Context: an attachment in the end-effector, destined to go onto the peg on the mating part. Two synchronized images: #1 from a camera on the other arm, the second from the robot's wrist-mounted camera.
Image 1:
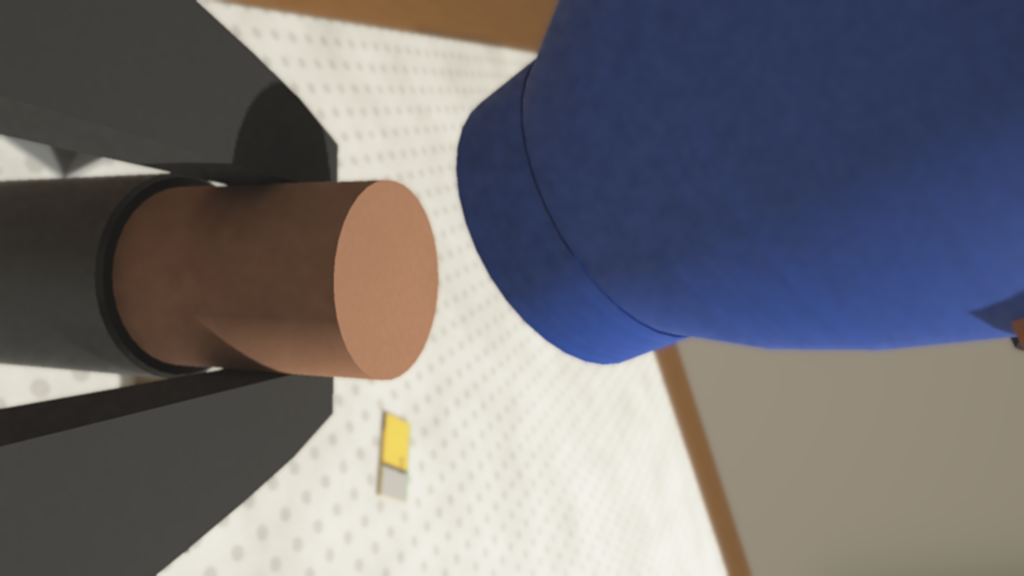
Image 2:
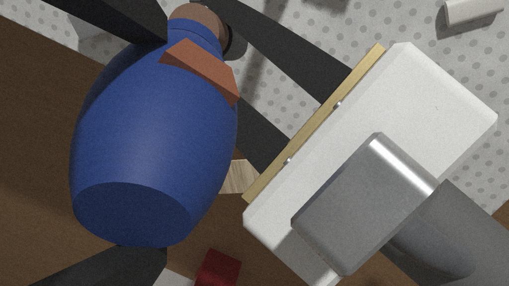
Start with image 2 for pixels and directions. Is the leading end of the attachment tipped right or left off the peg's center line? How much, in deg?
Left, 2°

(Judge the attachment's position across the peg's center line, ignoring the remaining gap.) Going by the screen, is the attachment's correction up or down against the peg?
The correction is up on the screen.

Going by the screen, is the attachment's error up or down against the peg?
The error is down on the screen.

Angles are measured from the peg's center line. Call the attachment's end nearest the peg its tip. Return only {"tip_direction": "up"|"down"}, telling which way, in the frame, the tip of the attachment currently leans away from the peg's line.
{"tip_direction": "up"}

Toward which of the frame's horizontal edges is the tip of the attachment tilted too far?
Toward the top edge

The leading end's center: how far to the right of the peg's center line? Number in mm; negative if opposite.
2.9

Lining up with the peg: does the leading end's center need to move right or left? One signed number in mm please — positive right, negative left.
-2.9
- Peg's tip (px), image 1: (393, 280)
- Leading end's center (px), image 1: (568, 224)
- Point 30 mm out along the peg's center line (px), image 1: (634, 285)
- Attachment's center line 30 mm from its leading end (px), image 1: (865, 55)
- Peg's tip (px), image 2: (192, 31)
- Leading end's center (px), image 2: (186, 52)
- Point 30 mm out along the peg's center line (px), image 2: (173, 25)
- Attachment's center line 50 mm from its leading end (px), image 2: (158, 139)
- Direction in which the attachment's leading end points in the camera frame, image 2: [0.02, -0.70, 0.71]
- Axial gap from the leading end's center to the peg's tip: 25.0 mm
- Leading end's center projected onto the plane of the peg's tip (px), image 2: (199, 53)
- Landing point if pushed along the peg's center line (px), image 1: (354, 226)

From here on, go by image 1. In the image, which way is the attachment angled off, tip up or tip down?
Tip down

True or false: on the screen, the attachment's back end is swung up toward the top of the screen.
True
